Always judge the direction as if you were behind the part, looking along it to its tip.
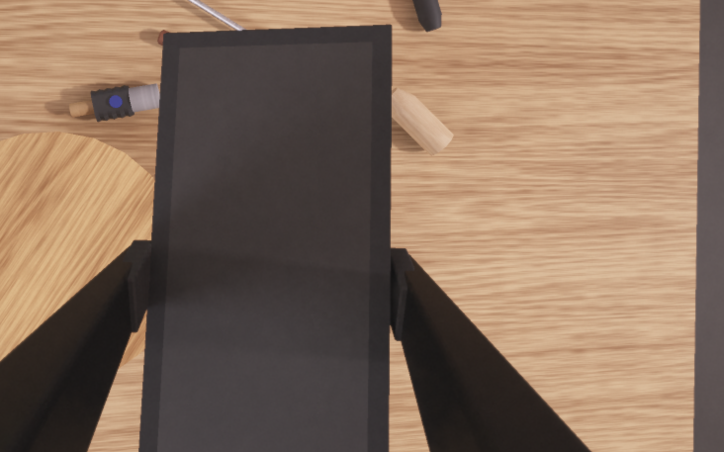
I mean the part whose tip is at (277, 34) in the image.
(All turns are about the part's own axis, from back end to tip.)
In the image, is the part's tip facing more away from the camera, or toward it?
away
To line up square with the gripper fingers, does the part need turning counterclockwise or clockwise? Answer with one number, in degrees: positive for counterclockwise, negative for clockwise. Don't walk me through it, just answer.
-11
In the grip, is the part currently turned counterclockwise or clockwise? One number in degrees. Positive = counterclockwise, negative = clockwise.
11
